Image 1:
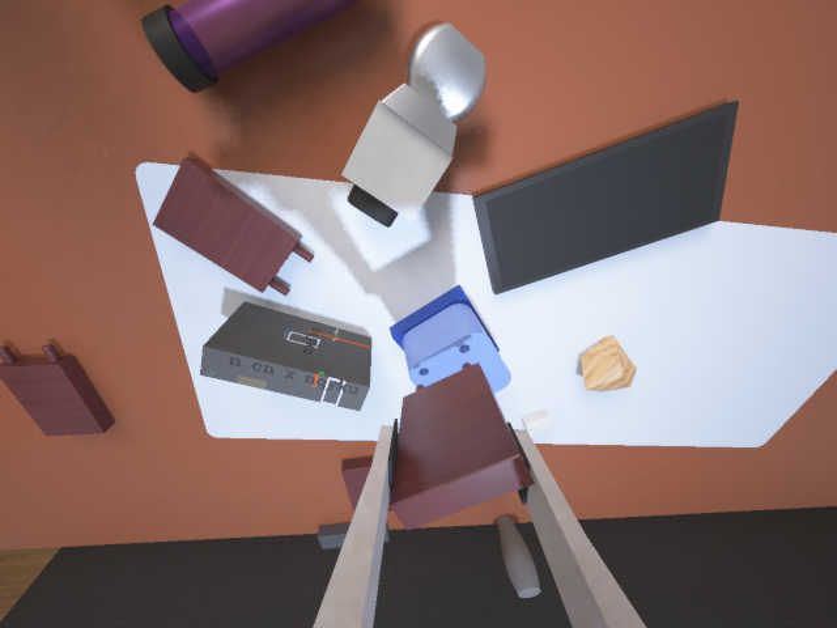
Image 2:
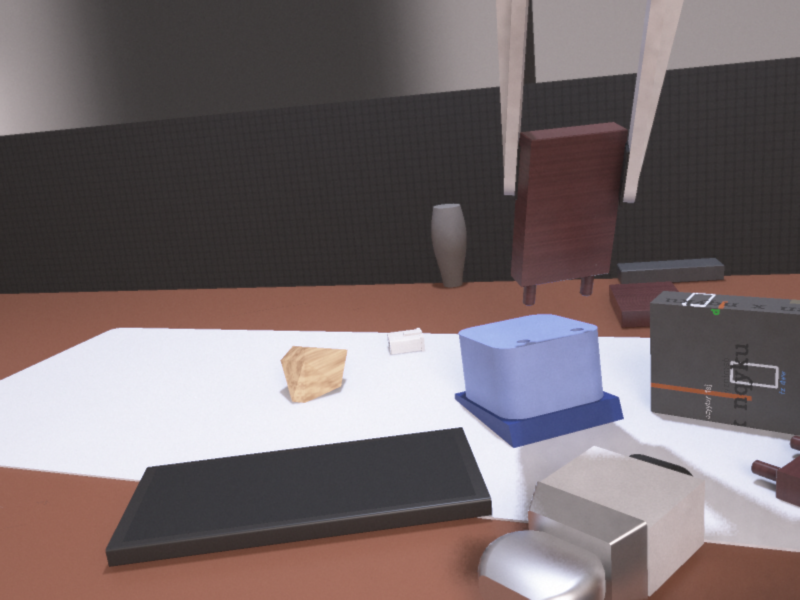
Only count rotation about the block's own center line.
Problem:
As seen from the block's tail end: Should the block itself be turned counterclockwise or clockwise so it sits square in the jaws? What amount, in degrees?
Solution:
28° clockwise
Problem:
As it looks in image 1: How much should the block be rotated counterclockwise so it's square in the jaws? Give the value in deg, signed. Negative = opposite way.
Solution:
-28
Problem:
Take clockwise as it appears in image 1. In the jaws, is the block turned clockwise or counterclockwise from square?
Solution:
Counterclockwise
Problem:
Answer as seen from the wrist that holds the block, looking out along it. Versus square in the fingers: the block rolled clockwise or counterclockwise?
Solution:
Counterclockwise
